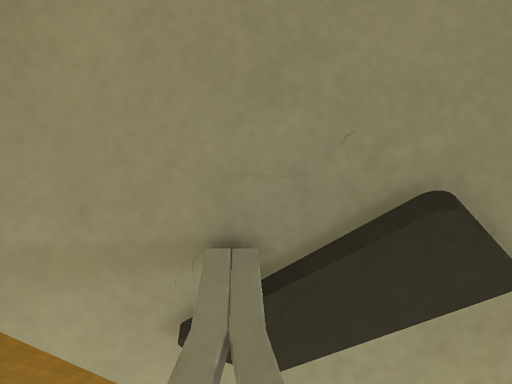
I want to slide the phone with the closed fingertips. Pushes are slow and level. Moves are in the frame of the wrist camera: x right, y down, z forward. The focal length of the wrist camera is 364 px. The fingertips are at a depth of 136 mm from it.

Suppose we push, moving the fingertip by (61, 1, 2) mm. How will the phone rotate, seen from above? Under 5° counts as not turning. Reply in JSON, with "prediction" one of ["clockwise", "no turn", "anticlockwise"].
{"prediction": "clockwise"}
